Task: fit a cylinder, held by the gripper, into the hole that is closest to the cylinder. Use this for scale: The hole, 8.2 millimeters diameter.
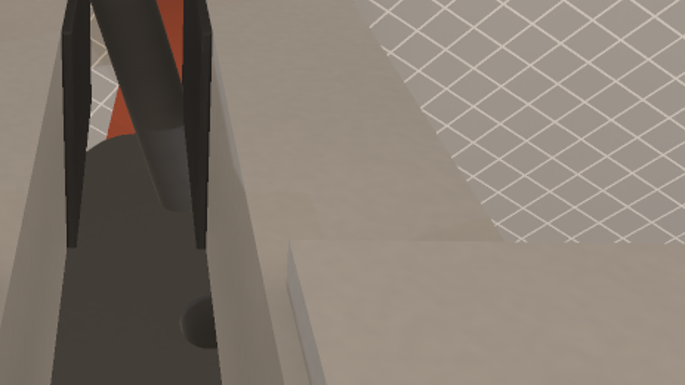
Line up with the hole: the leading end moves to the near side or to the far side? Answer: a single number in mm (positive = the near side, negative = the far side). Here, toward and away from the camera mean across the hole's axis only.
-1
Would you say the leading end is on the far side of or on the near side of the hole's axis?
near side
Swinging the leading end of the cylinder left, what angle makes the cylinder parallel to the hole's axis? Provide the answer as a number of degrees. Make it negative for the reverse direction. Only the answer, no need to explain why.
6
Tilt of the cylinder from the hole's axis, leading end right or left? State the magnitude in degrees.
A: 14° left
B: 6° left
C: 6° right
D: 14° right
C
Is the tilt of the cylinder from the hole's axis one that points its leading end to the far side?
no
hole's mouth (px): (210, 321)
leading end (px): (187, 197)
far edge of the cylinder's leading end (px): (185, 184)
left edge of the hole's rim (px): (180, 326)
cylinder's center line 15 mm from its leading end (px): (154, 95)
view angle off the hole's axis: 35°
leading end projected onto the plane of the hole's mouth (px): (210, 327)
